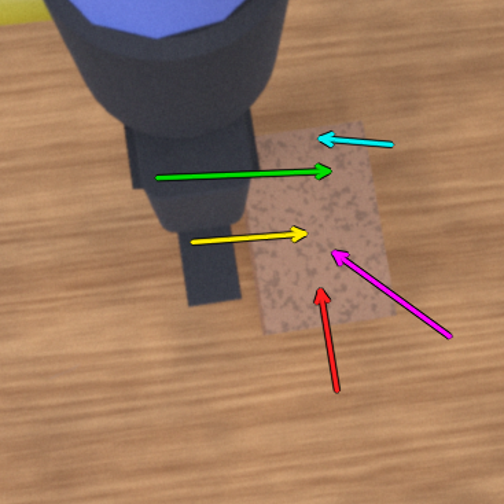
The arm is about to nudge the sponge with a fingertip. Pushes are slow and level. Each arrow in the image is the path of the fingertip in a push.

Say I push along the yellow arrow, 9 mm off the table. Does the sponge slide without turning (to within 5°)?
Yes

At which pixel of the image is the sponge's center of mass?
(311, 230)

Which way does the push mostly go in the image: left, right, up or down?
right
